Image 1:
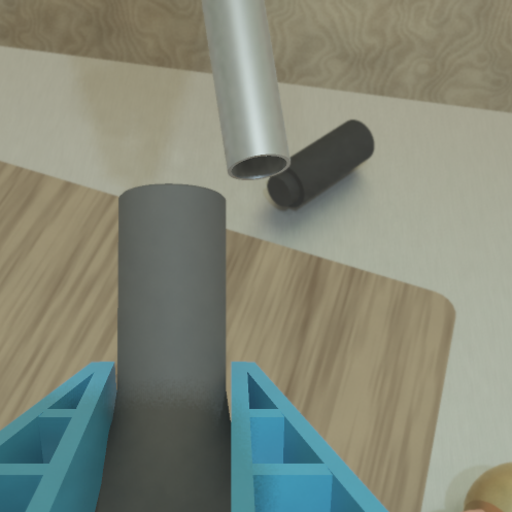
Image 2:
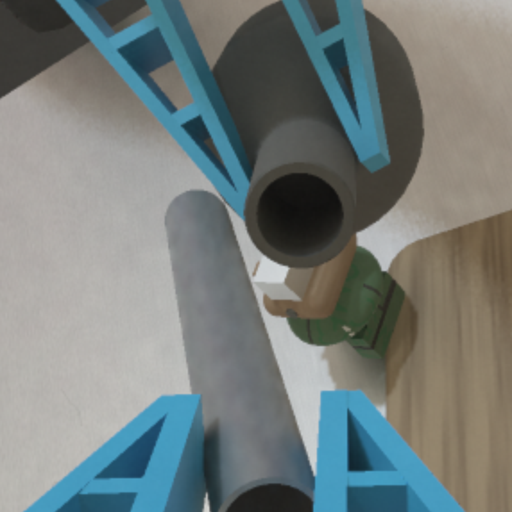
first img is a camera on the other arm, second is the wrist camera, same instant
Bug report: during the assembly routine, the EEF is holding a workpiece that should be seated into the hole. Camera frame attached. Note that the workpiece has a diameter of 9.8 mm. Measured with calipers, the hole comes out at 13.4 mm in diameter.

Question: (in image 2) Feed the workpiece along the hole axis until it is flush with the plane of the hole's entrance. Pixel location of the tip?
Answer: [199, 216]

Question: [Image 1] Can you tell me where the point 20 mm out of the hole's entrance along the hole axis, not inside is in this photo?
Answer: [173, 77]

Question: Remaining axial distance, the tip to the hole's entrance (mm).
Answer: 2.8 mm

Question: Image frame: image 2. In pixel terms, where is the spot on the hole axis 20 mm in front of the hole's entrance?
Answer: [295, 252]

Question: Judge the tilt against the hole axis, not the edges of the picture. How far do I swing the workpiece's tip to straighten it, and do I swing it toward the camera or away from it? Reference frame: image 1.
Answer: 5°, away from the camera

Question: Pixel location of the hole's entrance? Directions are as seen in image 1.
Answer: [172, 198]

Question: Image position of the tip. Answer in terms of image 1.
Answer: [259, 167]

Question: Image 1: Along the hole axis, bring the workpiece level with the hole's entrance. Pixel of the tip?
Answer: [259, 185]

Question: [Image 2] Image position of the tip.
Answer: [197, 221]

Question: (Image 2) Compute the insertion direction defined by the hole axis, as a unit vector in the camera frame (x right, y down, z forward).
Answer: [-0.02, -0.39, 0.92]

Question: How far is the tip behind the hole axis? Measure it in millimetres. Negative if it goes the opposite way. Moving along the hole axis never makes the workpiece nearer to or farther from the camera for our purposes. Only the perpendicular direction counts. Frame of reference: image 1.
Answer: -7.4

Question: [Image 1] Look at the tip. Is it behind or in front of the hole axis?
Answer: In front

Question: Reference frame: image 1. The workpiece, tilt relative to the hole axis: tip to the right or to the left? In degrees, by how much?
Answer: 8° right

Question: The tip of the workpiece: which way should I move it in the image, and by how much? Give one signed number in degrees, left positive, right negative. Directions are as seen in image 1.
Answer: 8°

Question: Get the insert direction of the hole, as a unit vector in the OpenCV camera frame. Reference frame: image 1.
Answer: [0.00, 1.00, -0.05]

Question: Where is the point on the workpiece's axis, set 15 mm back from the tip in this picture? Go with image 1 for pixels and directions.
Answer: [244, 76]

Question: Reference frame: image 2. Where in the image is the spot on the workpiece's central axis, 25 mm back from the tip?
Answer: [208, 269]

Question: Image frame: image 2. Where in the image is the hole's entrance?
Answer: [300, 215]

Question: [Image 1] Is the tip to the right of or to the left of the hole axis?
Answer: Right

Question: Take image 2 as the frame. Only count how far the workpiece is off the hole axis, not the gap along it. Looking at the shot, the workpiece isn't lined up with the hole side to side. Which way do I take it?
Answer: Right

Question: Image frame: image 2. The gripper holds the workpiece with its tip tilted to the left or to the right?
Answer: The tip is tilted to the left.

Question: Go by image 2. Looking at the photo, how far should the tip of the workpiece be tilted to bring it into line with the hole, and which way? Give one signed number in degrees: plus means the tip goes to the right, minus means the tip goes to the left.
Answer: 9°
